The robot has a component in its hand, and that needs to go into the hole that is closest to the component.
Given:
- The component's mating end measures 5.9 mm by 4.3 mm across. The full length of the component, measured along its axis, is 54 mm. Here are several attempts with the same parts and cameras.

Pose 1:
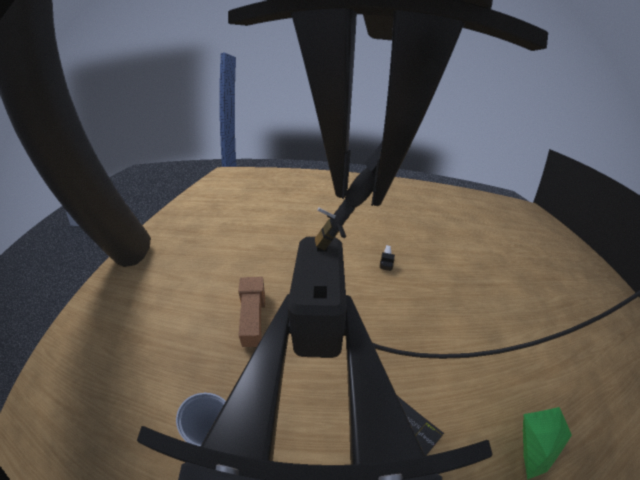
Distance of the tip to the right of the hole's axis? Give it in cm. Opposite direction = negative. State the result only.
-0.1

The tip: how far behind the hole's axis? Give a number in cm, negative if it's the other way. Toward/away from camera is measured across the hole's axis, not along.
0.0
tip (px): [319, 244]
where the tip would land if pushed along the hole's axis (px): [319, 247]

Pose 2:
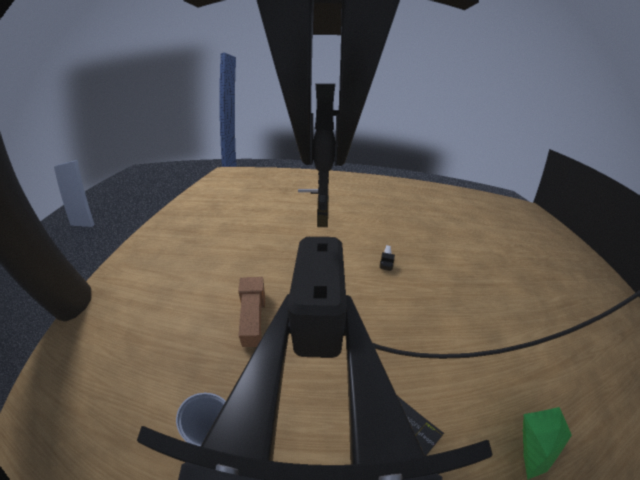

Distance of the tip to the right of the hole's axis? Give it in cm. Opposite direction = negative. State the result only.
0.0

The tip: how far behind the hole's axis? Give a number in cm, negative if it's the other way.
0.0
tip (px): [322, 224]
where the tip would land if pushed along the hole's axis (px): [322, 247]

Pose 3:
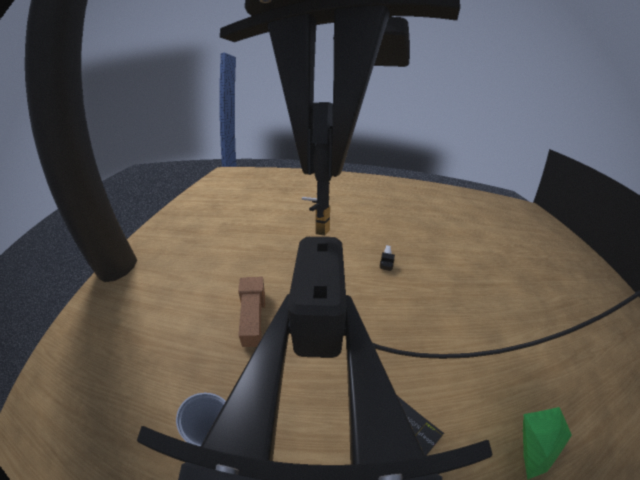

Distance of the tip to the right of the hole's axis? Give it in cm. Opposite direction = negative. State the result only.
0.0

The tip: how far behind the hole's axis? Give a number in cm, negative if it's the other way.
+0.4
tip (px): [322, 232]
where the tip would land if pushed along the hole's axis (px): [322, 242]

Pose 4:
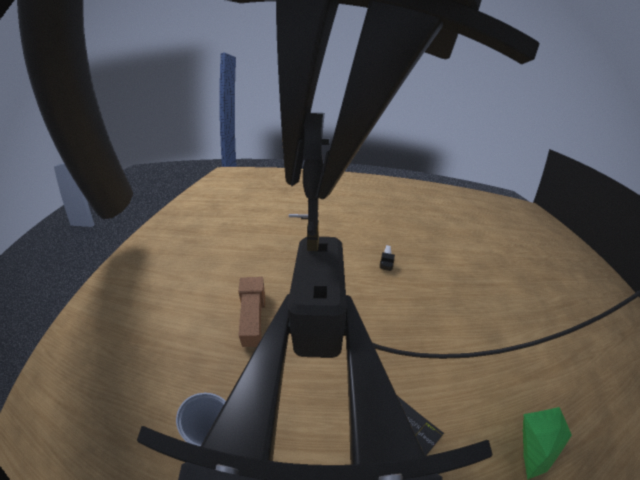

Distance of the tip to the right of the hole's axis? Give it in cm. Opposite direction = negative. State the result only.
-0.4

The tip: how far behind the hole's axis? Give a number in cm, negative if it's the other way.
-0.2
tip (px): [313, 247]
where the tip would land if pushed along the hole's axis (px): [313, 249]

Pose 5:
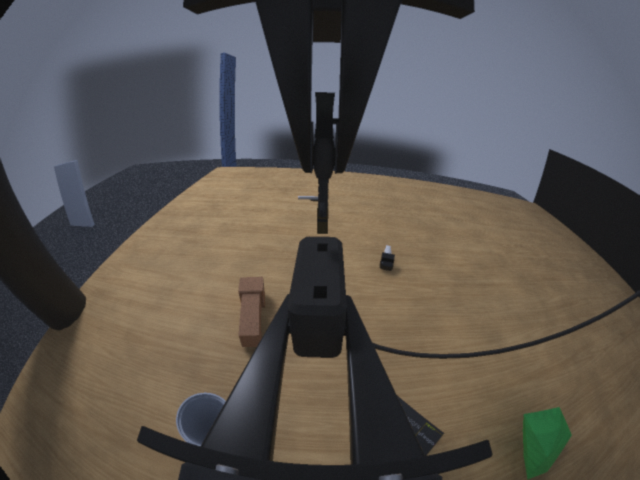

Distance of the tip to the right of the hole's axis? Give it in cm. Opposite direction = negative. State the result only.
0.0

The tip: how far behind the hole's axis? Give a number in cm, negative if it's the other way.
0.0
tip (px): [322, 230]
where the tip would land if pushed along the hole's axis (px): [322, 247]

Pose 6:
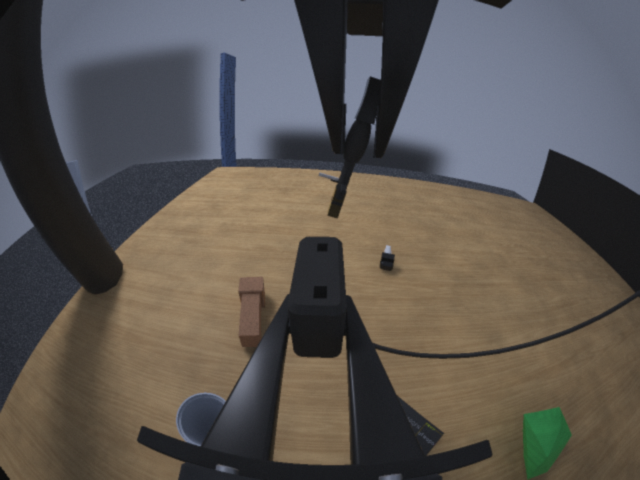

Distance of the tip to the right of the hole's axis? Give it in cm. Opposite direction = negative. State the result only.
+0.4

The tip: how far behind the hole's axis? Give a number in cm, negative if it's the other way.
0.0
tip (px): [332, 214]
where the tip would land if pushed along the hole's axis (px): [331, 247]

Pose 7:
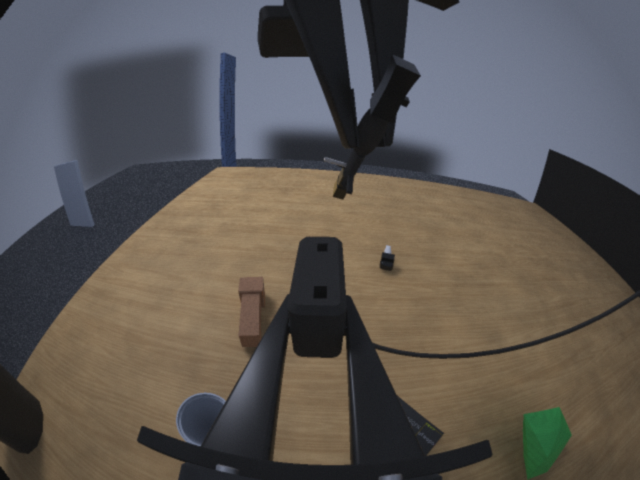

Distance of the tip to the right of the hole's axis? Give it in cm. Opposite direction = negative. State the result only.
+0.6

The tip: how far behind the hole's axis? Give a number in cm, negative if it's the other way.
0.0
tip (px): [338, 192]
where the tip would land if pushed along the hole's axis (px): [335, 247]

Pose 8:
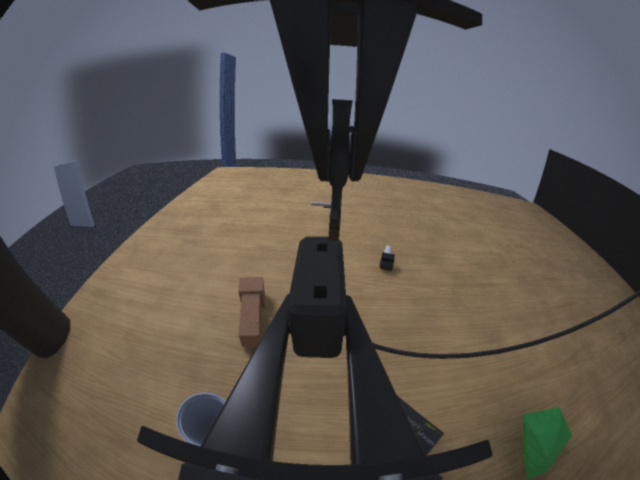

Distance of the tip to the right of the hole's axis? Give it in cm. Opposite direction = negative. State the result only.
+0.5

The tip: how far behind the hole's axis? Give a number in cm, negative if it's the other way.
-0.1
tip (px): [334, 237]
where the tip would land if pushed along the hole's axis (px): [333, 249]
